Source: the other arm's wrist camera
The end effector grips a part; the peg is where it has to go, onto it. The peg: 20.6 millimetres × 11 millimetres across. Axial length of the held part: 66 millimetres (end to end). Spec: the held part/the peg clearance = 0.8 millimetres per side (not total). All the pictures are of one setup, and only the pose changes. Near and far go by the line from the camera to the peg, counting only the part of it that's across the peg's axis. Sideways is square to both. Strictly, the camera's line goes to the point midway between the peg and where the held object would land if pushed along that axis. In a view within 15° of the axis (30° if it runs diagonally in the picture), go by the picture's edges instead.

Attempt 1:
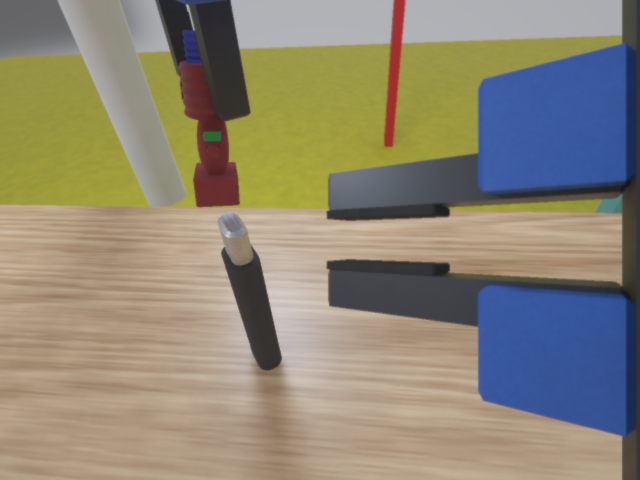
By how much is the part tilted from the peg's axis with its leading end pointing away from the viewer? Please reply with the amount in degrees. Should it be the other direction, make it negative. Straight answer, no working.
-10.1

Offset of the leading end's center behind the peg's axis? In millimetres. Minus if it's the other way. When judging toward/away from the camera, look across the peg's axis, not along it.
3.7

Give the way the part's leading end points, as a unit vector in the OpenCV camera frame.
[-0.05, 0.88, 0.46]

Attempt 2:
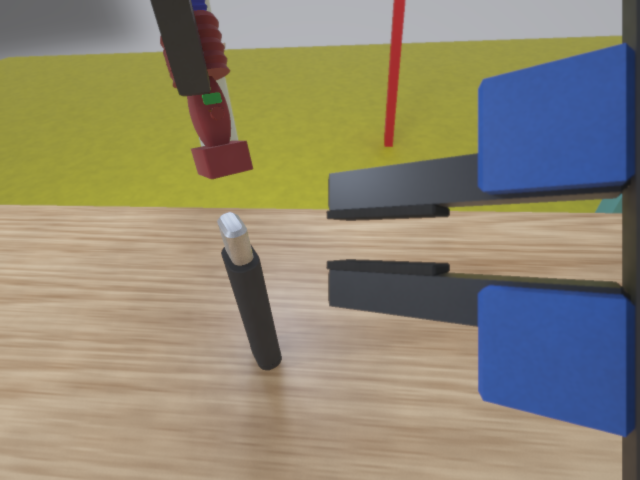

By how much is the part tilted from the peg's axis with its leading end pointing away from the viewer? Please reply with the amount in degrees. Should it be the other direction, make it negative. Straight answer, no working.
-20.6

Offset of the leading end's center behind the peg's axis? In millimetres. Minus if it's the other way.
0.2

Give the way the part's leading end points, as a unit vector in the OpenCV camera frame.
[0.17, 0.92, 0.35]

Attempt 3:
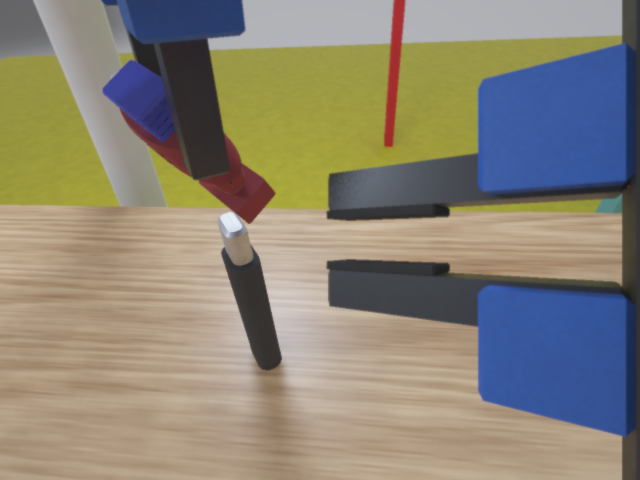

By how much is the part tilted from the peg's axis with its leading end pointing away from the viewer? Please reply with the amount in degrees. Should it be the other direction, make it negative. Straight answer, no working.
21.9

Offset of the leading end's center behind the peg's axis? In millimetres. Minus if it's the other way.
-3.9

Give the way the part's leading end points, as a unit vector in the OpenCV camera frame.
[0.29, 0.36, 0.89]

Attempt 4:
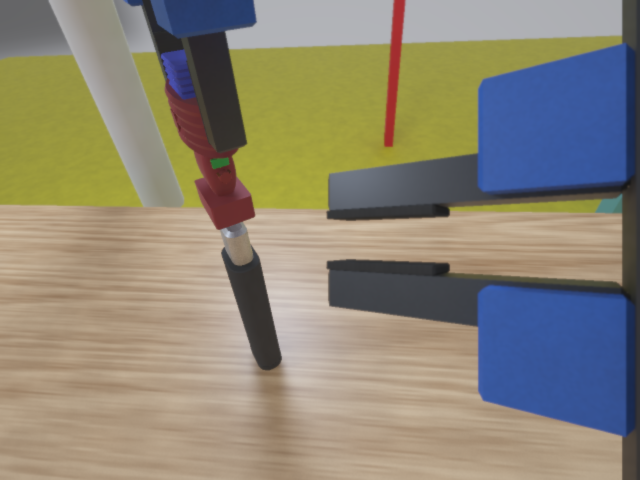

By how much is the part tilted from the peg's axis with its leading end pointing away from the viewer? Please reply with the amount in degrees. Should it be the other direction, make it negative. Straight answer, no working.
0.0

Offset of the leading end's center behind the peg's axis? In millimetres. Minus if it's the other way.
0.0

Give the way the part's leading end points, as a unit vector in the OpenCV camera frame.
[0.05, 0.76, 0.65]

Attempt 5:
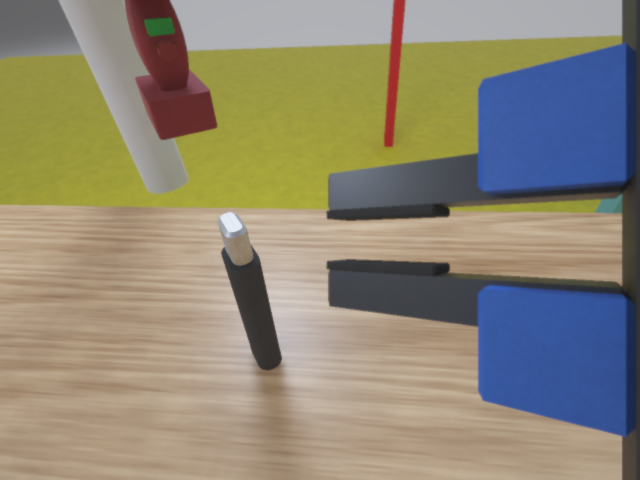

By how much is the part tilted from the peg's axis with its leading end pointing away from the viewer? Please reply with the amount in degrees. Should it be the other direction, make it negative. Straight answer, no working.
1.3

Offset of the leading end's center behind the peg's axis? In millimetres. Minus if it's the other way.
-15.8

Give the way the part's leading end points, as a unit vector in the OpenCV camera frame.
[0.02, 0.75, 0.66]

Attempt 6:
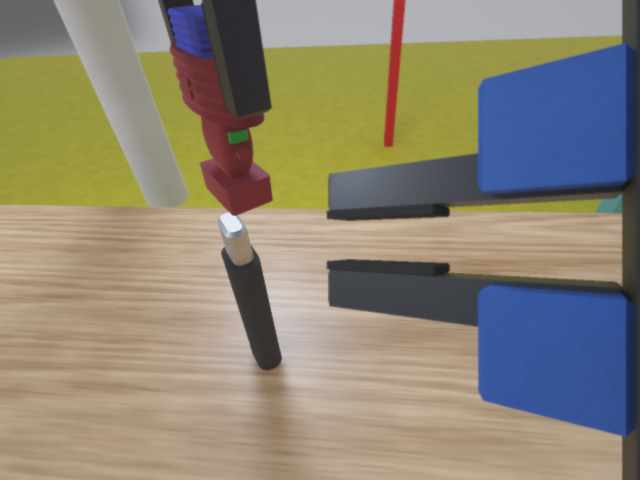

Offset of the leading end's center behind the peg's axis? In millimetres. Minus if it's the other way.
-13.0

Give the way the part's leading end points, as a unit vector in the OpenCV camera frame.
[0.02, 0.76, 0.65]

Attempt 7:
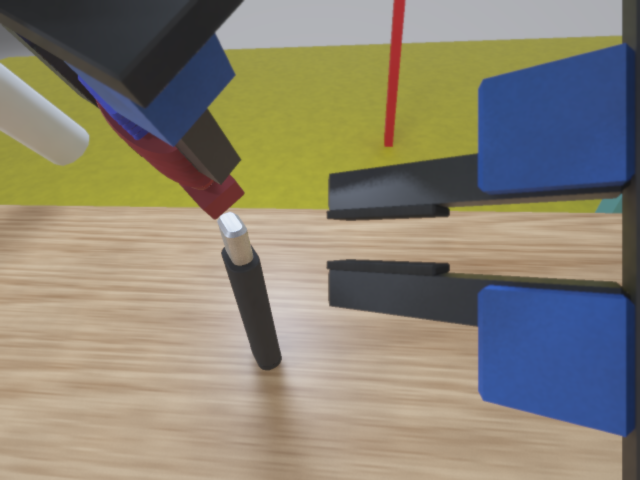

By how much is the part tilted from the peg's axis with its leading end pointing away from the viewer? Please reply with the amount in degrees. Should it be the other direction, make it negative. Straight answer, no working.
26.4

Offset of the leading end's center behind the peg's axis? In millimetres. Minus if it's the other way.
3.3

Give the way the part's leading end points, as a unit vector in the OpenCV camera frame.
[0.15, 0.33, 0.93]

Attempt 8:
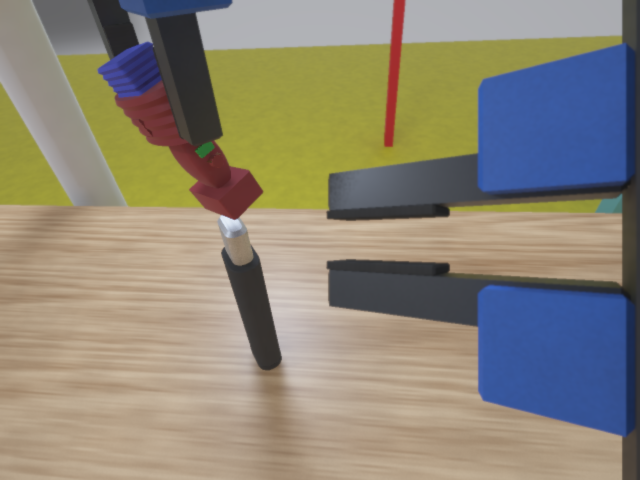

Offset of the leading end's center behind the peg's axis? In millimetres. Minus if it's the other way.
-5.9

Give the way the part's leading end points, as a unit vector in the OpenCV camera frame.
[0.40, 0.65, 0.64]
